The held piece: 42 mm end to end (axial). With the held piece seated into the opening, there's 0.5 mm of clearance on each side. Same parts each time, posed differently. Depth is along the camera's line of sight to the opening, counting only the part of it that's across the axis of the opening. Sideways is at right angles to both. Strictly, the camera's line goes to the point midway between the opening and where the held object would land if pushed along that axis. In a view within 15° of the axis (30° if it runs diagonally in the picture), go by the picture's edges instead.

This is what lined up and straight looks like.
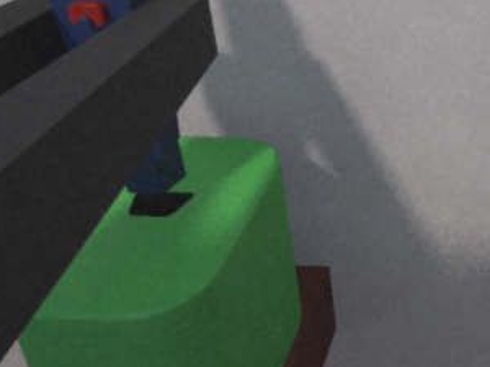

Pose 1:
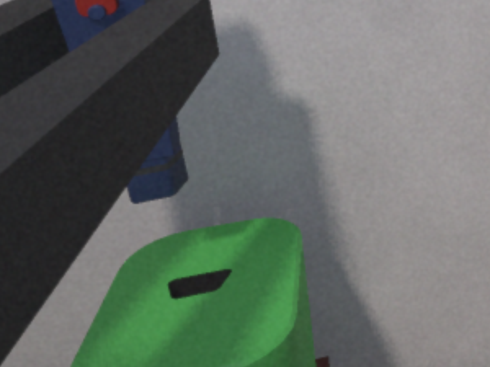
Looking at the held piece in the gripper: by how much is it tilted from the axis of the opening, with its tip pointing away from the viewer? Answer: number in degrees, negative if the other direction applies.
+4
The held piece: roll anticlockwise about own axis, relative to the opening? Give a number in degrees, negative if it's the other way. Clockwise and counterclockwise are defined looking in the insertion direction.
+1

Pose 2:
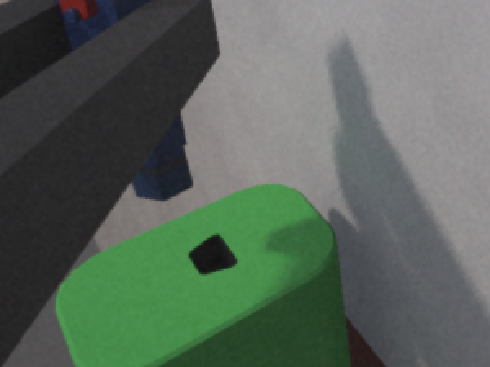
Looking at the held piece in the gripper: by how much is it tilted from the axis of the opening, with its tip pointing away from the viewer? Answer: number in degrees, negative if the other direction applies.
-7
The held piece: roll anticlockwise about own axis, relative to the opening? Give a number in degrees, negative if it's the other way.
+29

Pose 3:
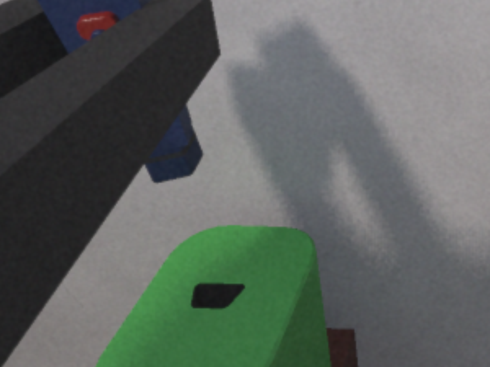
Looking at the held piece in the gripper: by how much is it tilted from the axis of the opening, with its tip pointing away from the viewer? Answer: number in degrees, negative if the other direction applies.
+6
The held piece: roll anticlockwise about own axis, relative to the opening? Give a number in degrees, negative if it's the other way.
+19

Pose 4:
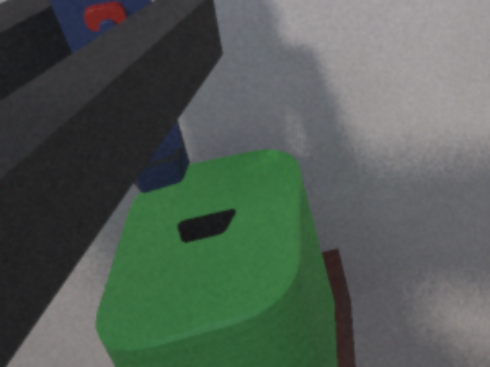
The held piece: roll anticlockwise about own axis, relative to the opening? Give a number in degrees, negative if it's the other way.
+12
